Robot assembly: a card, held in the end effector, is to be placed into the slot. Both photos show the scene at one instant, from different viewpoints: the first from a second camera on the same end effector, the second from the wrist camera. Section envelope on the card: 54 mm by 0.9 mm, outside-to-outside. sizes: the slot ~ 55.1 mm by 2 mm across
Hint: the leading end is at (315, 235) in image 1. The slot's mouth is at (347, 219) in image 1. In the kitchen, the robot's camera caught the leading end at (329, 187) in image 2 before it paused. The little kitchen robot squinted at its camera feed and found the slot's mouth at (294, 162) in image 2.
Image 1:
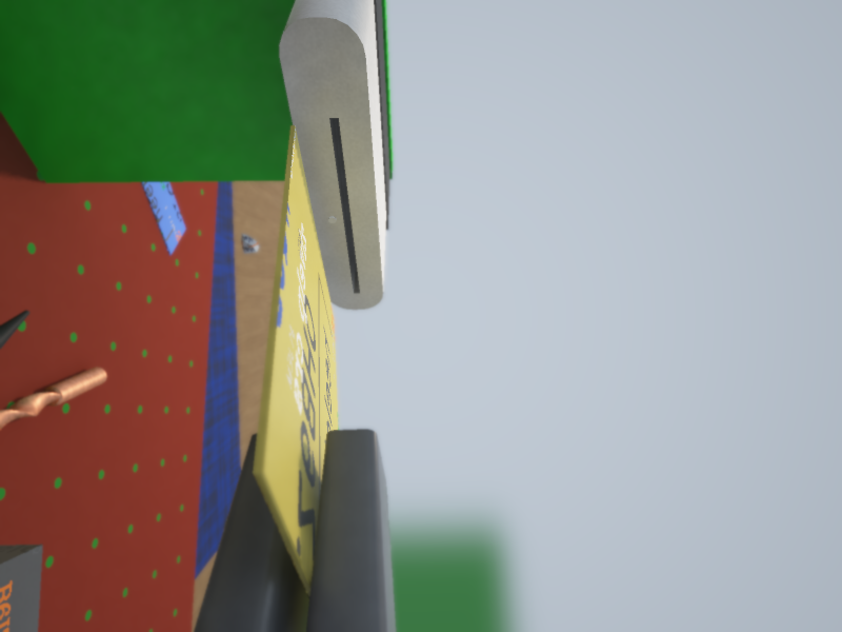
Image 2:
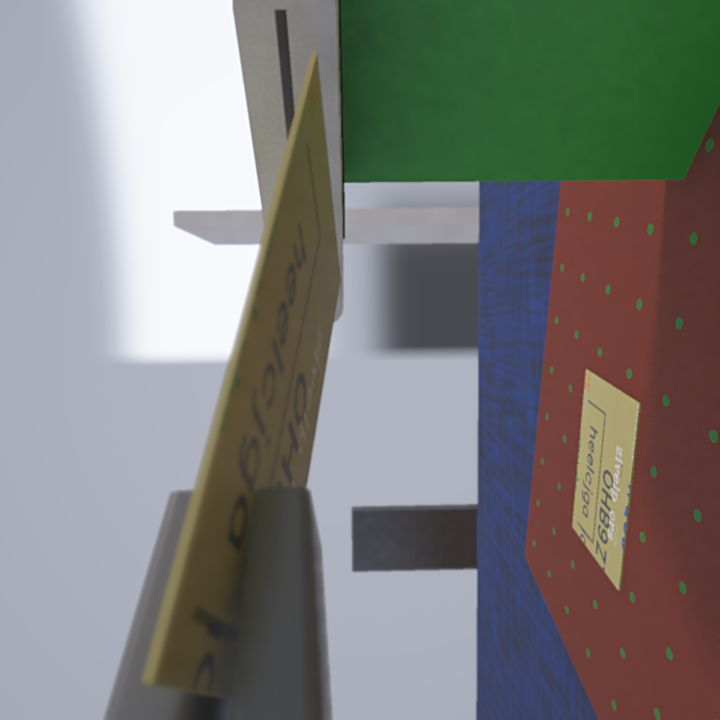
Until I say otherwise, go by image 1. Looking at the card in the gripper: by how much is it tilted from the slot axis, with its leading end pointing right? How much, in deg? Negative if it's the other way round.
-5
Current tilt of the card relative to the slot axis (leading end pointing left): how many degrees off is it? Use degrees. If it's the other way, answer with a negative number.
5
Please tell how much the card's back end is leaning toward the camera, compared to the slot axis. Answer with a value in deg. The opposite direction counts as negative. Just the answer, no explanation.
11
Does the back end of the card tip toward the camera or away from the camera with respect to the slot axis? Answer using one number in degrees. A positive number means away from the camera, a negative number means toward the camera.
-11
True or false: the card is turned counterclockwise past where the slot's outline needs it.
True
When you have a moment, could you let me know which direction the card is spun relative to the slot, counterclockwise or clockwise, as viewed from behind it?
Counterclockwise
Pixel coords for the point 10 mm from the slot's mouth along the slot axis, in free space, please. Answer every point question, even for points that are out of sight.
(344, 245)
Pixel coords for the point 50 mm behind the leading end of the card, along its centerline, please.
(314, 383)
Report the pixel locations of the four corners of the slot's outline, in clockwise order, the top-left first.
(329, 119), (338, 119), (360, 292), (353, 292)
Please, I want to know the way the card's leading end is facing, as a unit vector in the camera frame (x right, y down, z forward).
[-0.15, -0.63, 0.76]
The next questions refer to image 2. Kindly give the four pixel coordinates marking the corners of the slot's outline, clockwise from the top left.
(274, 12), (286, 12), (307, 267), (299, 267)
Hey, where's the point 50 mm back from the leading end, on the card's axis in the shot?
(283, 420)
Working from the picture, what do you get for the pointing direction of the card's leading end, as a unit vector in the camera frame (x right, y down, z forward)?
[0.11, -0.85, 0.52]
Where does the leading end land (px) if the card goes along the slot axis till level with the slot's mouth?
(329, 166)
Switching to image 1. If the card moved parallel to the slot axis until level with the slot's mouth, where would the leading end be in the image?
(318, 216)
